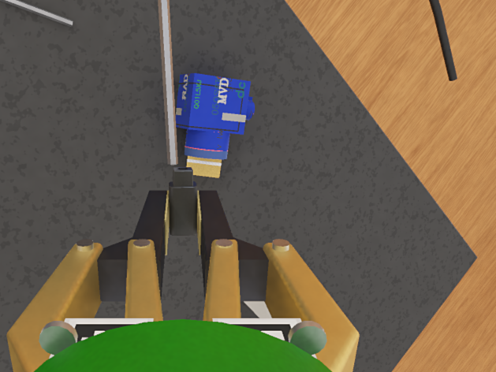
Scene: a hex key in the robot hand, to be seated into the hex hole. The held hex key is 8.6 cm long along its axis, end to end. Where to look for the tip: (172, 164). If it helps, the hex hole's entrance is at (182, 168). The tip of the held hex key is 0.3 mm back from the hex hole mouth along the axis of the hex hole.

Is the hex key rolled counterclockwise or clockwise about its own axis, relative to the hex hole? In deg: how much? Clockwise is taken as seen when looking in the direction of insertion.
Hard to tell from this view: somewhere between 25° clockwise and 20° counterclockwise. I'd look again from closer, or from another side.

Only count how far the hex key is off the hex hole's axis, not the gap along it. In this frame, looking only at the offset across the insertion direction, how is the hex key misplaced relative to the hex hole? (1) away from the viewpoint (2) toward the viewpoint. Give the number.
1

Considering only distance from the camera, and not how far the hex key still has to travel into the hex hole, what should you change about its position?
Move it closer to the camera

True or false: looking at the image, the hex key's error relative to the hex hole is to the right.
False

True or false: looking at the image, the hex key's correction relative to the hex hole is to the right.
True

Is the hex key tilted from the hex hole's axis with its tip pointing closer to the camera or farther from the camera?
closer

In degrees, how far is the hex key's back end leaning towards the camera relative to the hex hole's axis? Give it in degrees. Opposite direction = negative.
-5
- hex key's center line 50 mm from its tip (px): (164, 22)
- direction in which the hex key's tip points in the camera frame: [0.05, 0.98, 0.20]
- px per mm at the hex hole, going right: 2.8
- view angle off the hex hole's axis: 79°
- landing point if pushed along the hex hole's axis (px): (172, 165)
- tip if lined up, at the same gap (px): (182, 167)
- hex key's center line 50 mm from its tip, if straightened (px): (171, 20)
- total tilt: 6°
